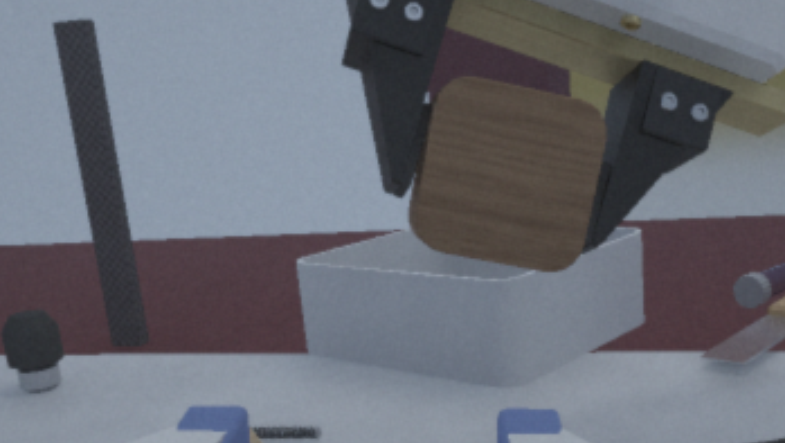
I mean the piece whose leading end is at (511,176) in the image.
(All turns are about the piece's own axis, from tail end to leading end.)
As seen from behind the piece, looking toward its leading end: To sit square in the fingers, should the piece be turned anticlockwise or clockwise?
Anticlockwise
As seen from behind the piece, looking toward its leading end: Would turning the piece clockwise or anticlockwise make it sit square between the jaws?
Anticlockwise
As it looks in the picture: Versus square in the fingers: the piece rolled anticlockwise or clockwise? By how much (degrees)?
Anticlockwise, 6°
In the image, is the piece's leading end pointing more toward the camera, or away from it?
Toward
